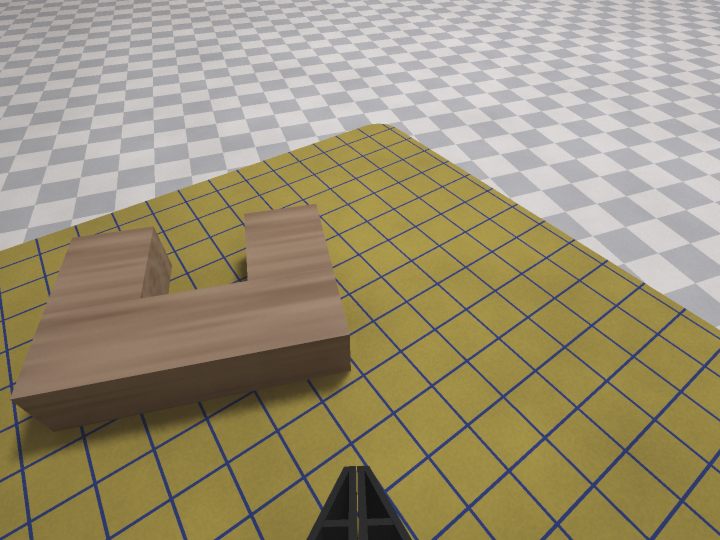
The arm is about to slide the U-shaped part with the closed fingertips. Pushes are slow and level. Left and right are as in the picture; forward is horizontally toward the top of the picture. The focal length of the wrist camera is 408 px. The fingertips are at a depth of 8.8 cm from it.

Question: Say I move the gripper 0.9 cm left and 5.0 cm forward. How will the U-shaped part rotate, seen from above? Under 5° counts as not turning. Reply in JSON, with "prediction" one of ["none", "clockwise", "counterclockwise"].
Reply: {"prediction": "counterclockwise"}

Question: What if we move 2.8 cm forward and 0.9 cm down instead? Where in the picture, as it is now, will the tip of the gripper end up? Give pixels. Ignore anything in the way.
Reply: (357, 392)

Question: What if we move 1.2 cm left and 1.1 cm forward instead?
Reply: (305, 441)

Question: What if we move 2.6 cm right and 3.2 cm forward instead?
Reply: (452, 364)

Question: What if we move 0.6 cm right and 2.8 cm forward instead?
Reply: (379, 376)
